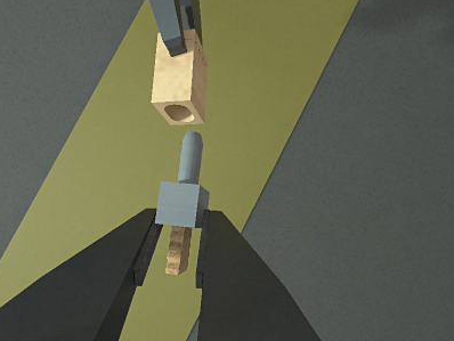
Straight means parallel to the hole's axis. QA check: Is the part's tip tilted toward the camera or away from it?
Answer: The tip is tilted 6° toward the camera.
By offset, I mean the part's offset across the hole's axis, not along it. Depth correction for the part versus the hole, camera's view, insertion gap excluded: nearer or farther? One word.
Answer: nearer
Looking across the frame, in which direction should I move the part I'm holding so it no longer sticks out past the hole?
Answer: To the left.
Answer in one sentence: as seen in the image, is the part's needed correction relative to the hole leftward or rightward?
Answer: Its needed correction is leftward.
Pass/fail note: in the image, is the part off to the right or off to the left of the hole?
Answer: Off to the right
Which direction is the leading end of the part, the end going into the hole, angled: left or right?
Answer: right
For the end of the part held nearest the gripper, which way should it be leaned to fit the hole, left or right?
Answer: right
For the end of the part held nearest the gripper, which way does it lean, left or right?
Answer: left
